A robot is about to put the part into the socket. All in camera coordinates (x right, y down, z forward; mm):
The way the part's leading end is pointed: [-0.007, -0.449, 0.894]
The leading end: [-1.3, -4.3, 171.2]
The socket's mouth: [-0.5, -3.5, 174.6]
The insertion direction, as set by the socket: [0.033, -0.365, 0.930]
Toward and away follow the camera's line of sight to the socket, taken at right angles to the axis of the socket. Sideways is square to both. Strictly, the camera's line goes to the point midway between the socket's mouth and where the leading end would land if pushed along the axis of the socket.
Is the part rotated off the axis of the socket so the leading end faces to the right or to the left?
Left
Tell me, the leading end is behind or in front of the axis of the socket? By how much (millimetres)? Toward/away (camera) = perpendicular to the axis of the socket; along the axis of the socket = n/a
In front, 2.0 mm
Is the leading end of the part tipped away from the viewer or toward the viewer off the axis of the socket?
Toward
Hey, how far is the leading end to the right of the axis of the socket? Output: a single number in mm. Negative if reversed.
-0.8
